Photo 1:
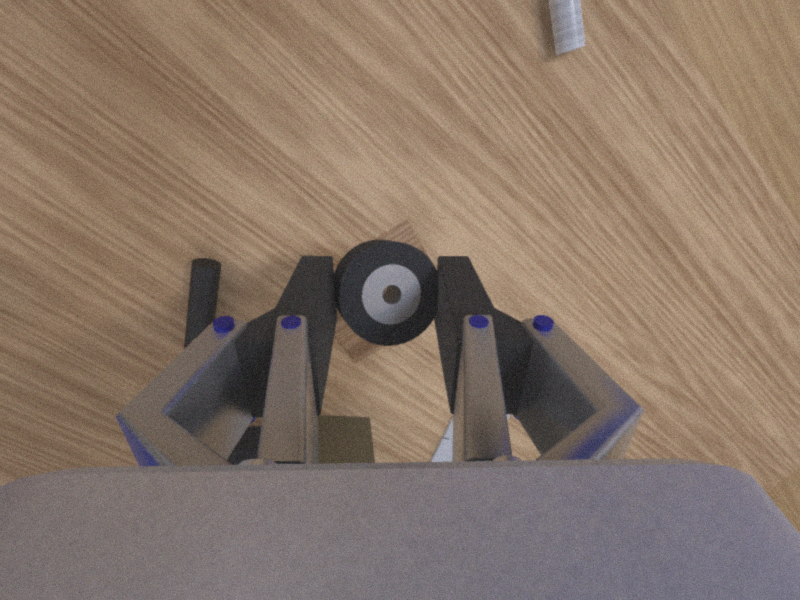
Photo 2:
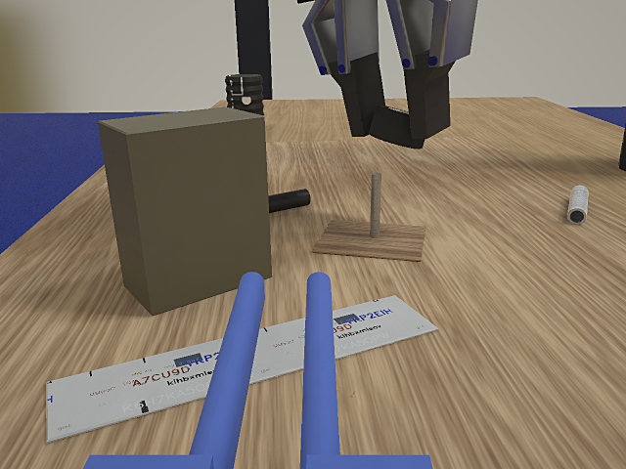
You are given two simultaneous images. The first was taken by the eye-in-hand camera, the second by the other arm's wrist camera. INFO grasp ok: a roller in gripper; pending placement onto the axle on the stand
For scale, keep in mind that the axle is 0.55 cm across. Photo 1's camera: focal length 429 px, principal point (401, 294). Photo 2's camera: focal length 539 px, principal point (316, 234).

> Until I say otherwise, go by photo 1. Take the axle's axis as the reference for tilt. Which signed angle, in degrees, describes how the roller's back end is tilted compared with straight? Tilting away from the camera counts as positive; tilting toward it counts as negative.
-11°
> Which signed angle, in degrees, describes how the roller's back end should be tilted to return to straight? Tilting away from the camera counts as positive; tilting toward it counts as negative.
+11°
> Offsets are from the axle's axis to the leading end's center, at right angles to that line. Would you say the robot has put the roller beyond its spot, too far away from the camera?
No
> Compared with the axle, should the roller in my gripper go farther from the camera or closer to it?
It should go farther from the camera.
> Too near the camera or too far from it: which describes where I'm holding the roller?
Too near the camera.
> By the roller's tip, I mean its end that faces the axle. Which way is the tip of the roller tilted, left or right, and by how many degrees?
Left, 11 degrees
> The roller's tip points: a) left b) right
a
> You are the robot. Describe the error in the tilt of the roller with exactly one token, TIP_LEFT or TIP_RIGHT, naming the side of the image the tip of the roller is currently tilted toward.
TIP_LEFT
